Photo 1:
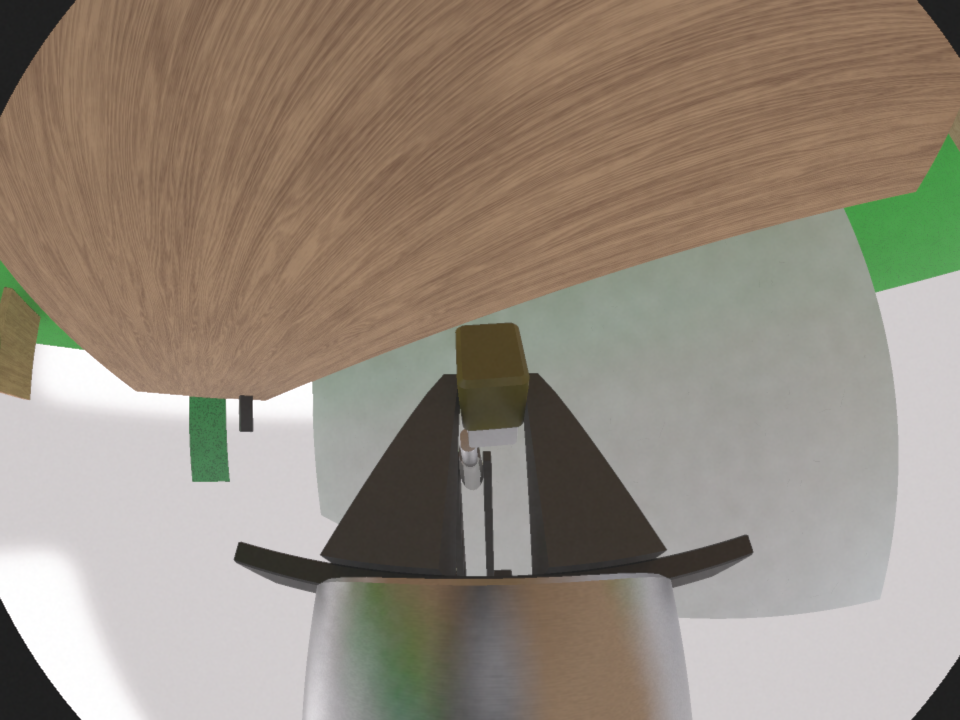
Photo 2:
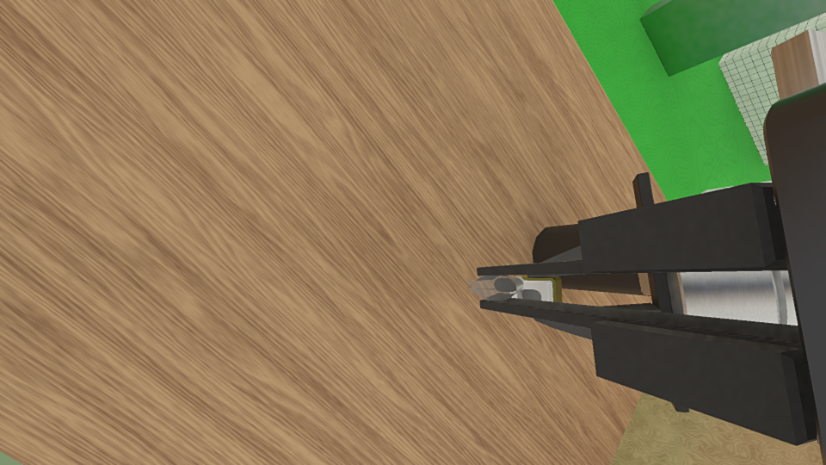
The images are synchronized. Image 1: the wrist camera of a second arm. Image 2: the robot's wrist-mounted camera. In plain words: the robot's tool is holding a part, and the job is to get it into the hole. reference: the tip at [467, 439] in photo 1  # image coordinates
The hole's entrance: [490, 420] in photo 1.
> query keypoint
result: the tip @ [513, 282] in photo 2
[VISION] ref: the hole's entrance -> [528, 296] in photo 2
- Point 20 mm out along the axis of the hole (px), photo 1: [490, 445]
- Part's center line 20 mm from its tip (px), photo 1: [470, 459]
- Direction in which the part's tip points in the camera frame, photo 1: [0.01, -0.68, -0.73]
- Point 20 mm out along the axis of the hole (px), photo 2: [519, 300]
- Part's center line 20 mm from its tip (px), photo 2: [502, 285]
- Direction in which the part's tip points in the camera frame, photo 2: [0.51, 0.05, 0.86]
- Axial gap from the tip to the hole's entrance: 19.5 mm
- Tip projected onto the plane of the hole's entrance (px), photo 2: [522, 280]
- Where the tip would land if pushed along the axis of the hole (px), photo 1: [465, 415]

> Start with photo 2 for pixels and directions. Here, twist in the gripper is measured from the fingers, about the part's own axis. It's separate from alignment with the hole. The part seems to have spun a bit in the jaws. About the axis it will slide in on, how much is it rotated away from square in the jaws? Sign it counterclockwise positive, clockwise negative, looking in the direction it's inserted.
-4°

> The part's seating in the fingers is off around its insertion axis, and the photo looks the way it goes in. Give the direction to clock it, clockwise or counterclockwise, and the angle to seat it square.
counterclockwise, 4°

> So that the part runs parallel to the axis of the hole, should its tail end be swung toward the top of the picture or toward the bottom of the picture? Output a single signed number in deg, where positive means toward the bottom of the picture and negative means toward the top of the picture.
0

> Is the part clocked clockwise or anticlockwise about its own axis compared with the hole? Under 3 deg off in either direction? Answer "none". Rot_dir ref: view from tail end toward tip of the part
none

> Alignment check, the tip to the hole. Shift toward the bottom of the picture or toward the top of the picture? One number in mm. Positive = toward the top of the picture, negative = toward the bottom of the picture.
-9.4

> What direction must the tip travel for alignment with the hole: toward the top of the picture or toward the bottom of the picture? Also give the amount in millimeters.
9.4 mm down

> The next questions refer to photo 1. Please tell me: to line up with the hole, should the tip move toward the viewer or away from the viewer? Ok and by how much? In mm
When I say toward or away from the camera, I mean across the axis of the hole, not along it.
2.9 mm toward

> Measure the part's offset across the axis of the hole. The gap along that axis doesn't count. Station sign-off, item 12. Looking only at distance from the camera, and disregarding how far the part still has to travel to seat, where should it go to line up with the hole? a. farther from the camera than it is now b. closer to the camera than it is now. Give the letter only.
b

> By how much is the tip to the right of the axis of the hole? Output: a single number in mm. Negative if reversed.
-9.5

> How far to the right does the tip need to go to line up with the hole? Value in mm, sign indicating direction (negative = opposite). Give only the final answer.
9.5
